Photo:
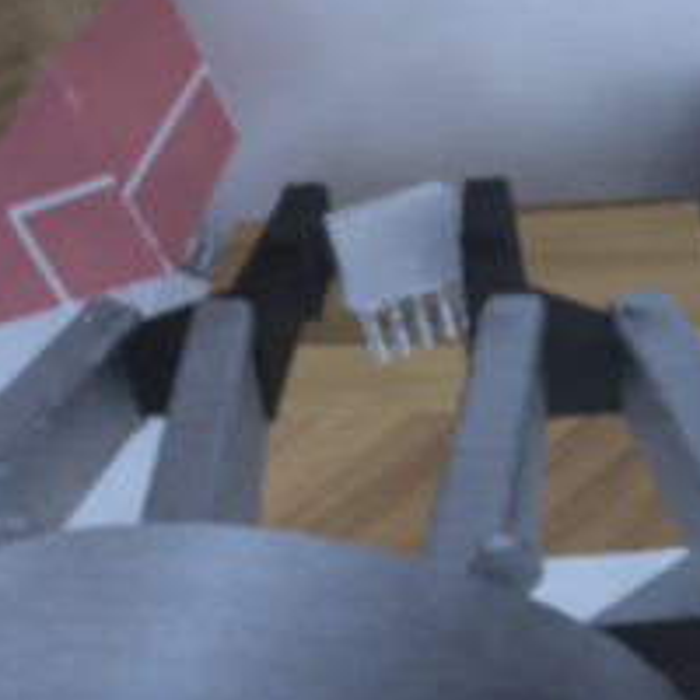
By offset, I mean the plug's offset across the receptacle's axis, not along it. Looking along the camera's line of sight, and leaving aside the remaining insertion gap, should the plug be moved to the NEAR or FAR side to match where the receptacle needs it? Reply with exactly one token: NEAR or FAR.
FAR
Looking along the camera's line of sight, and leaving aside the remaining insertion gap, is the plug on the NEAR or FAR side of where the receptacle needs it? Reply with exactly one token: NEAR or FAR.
NEAR
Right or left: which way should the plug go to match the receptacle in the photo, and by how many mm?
Right, 2 mm
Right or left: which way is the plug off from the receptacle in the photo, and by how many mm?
Left, 2 mm
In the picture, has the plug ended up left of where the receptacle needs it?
Yes
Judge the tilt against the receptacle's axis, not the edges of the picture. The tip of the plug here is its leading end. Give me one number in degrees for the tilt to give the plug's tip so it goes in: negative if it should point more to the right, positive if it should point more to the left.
+10°
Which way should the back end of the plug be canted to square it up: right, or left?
It should be canted right.
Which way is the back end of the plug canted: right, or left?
It's canted left.
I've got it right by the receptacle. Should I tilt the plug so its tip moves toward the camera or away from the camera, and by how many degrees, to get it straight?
Tip away from the camera, 19°
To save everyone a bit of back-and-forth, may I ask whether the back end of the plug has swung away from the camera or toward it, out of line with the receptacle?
Away
